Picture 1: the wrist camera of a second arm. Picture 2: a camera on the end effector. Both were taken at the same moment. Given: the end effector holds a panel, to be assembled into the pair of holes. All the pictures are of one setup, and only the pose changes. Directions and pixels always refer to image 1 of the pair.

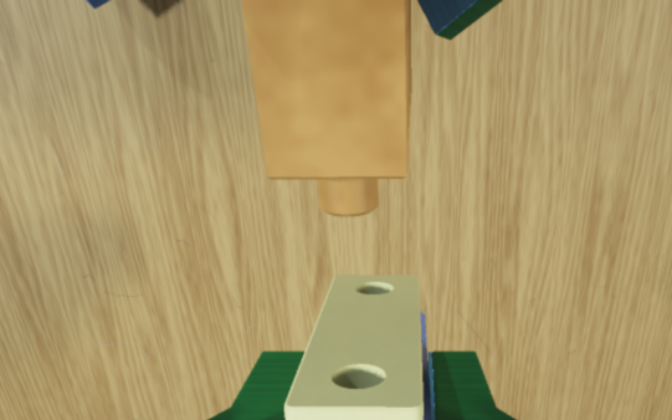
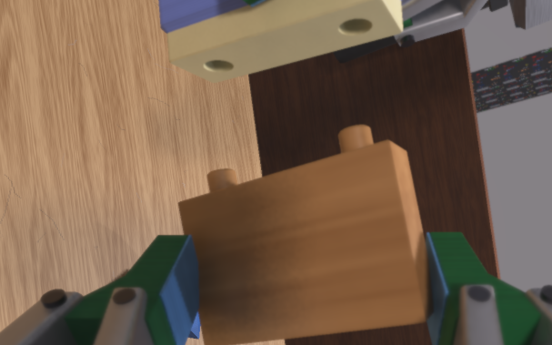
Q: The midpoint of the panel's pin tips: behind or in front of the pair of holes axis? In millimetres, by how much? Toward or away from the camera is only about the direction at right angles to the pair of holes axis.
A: 2.5 mm behind

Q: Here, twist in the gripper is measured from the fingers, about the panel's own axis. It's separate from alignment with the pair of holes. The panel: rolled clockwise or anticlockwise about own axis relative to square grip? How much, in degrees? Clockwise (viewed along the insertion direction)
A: 23° anticlockwise

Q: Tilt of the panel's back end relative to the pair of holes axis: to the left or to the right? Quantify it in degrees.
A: 1° left

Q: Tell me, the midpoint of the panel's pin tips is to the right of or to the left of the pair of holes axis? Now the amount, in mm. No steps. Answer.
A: 0.1 mm left

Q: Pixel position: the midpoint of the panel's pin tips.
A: (361, 167)

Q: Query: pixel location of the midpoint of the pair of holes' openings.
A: (367, 324)

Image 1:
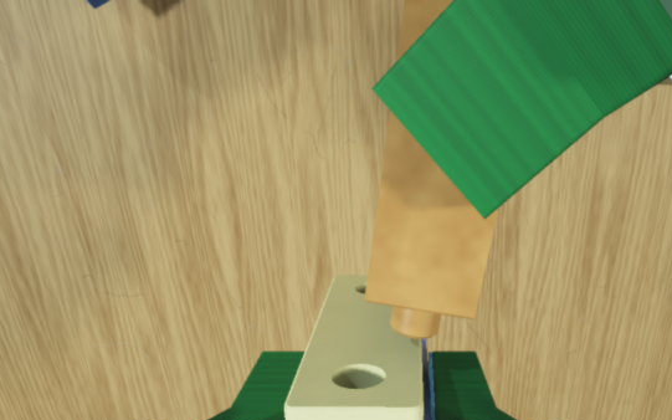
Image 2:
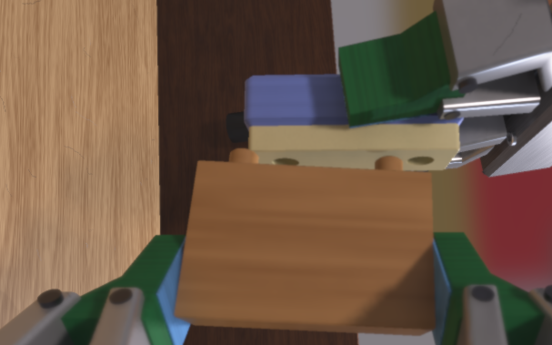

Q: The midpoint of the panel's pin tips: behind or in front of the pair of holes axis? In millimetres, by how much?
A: 10.5 mm behind

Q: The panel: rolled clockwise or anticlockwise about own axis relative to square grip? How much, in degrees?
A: 2° clockwise

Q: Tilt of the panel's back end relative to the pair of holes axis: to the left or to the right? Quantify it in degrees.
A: 9° right

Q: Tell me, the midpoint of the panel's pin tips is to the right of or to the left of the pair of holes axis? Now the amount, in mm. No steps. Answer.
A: 9.6 mm right

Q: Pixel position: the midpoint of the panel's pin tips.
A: (416, 295)

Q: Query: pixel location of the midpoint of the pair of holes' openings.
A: (367, 324)

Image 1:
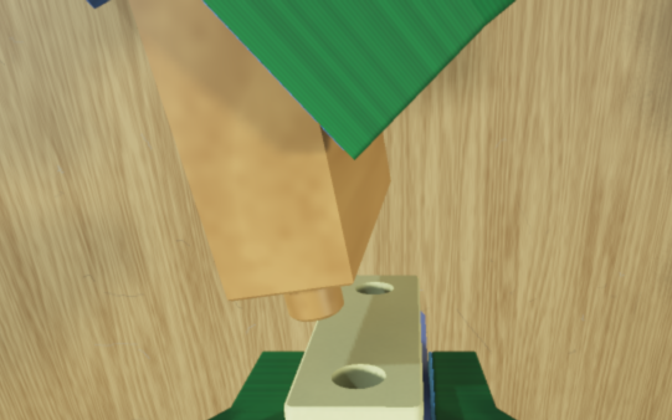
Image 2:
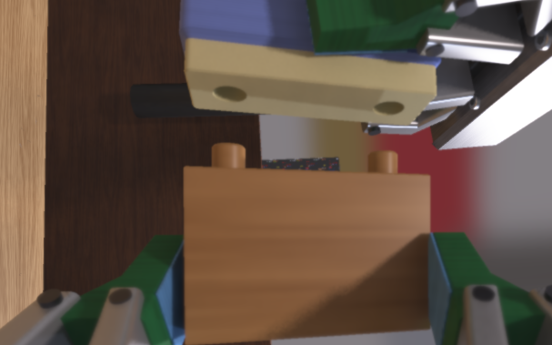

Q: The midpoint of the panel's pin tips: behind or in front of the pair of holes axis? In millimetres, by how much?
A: 0.6 mm behind

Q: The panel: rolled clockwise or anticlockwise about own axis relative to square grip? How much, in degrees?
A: 15° clockwise

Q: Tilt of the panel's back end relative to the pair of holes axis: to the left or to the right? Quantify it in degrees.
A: 9° left

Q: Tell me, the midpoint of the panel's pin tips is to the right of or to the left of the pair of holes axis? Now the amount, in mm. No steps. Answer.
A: 4.7 mm left

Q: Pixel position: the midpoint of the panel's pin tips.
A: (339, 265)

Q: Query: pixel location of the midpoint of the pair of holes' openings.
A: (367, 324)

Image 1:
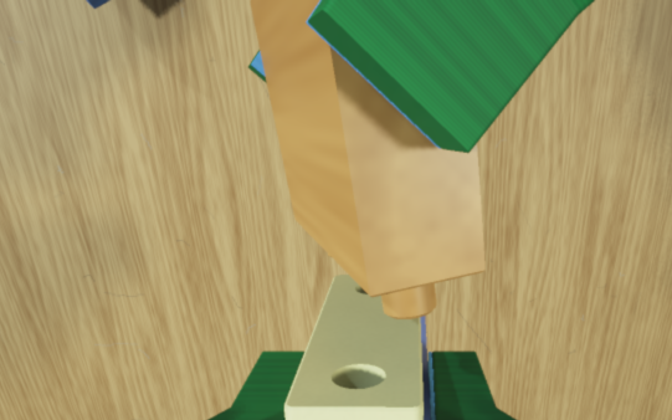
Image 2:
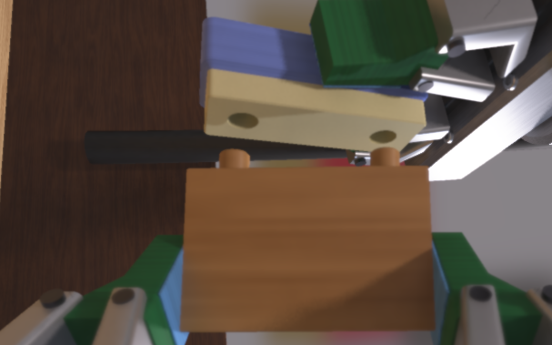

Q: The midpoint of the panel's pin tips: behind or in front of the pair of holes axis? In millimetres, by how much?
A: 2.8 mm behind

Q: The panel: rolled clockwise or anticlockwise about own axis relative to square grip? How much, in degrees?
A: 0°

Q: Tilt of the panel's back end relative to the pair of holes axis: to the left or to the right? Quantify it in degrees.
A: 7° left

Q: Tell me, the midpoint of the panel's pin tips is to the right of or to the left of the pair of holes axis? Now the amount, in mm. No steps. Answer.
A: 1.4 mm right

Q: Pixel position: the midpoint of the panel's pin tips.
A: (373, 277)

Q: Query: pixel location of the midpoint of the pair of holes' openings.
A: (367, 324)

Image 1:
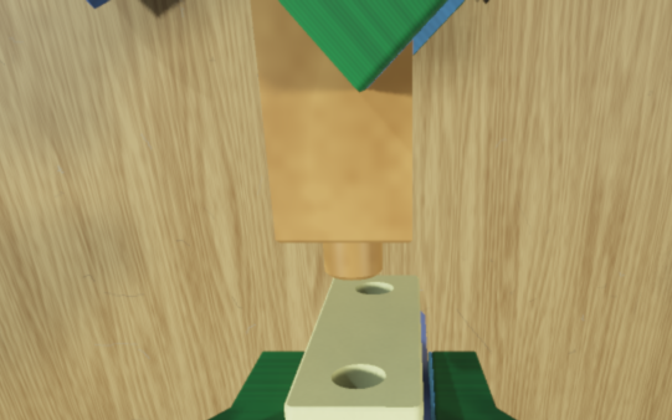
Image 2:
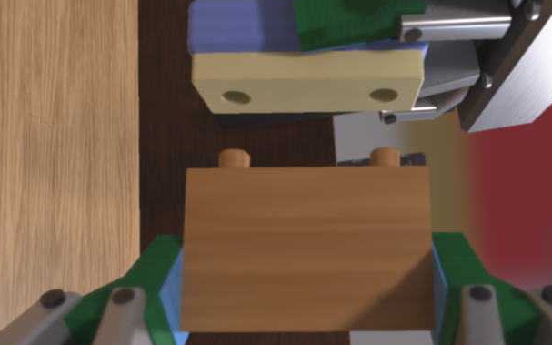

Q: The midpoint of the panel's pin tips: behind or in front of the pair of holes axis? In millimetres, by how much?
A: 0.0 mm

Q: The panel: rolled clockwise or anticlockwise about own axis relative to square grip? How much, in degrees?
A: 0°

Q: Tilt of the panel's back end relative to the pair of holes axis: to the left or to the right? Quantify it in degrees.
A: 0°

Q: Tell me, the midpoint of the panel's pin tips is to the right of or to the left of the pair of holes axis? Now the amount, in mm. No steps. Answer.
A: 0.0 mm

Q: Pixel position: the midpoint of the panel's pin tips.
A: (364, 236)

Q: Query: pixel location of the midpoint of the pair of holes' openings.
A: (367, 324)
